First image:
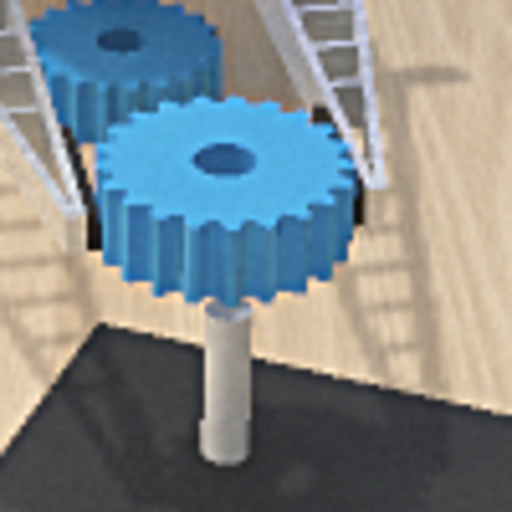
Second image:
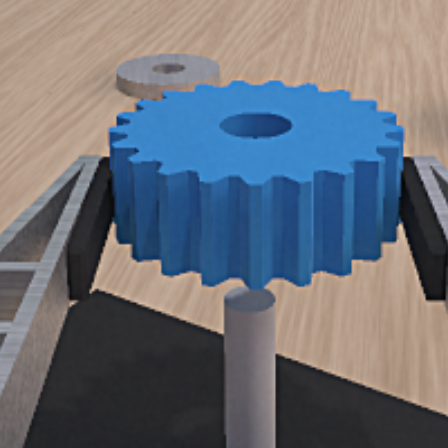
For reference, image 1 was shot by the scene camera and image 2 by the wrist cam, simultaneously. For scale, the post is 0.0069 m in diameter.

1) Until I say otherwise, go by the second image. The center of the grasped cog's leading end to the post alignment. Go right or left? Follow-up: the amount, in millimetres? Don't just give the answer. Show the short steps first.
Lower end at (256, 216), post at (249, 299)
Gap along the axis ≈ 12.2 mm
Pushed straight on, it lands at (256, 300)
Its miss has a component of 7.2 px right
Scale that way ≈ 7.5 px/mm
Offset = 7.2 / 7.5 = 1.0 mm
Answer: 1.0 mm left
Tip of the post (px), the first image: (229, 308)
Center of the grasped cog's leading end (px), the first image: (223, 236)
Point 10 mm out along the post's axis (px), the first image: (230, 250)
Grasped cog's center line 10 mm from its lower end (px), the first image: (224, 176)
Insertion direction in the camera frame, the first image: [-0.05, 0.80, 0.59]
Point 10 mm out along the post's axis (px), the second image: (249, 230)
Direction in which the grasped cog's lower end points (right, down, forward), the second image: [0.01, 0.96, 0.27]
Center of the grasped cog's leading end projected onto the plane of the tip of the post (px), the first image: (222, 307)
